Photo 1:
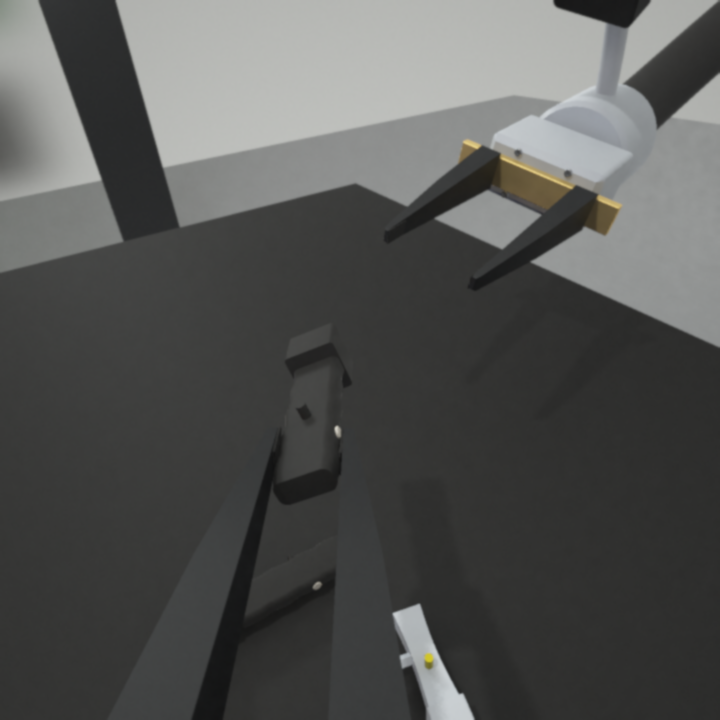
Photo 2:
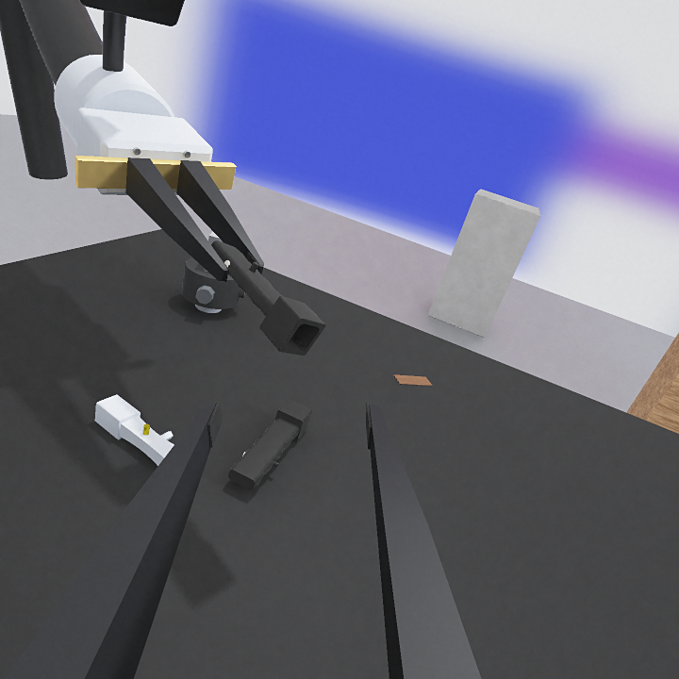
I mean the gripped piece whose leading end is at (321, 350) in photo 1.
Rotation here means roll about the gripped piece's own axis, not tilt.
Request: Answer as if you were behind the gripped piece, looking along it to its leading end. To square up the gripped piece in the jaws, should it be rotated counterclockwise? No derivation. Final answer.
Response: no

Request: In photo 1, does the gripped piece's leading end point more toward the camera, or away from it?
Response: away

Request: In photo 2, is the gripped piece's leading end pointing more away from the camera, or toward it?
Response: toward

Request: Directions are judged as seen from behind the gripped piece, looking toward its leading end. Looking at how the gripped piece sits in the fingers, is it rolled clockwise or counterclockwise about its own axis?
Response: counterclockwise

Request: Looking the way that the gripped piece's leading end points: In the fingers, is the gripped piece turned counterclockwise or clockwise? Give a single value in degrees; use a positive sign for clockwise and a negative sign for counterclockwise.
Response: -24
